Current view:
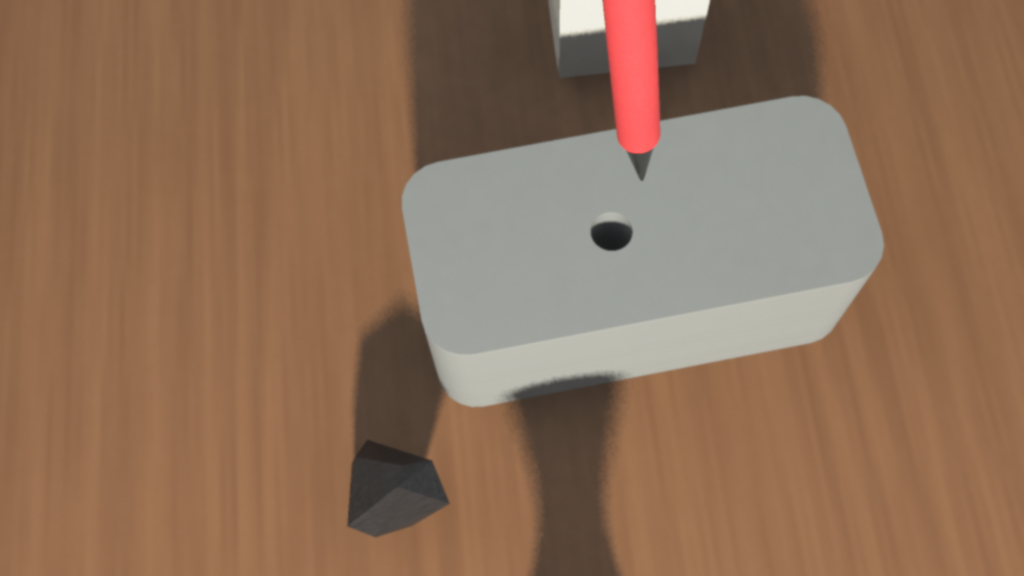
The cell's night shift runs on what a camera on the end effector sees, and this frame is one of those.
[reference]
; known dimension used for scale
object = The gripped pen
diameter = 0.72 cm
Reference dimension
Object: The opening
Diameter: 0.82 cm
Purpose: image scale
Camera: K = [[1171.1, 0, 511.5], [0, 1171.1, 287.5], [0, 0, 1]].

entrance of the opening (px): (611, 231)
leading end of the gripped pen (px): (641, 179)
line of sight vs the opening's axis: 24°
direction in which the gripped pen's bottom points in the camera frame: [0.13, 0.36, 0.92]
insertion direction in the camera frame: [0.03, 0.36, 0.93]
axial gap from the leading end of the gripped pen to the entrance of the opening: 18.3 mm
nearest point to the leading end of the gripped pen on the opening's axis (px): (616, 190)
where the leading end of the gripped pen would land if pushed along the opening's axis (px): (634, 221)
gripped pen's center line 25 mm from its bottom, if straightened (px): (654, 109)

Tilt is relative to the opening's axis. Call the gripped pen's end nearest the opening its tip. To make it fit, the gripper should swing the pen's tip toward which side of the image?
Left

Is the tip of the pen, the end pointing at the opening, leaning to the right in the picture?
Yes

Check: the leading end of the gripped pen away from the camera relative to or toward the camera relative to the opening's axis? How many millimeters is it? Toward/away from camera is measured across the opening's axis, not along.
2.8 mm away

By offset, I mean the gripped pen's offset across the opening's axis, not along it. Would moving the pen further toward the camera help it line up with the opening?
Yes
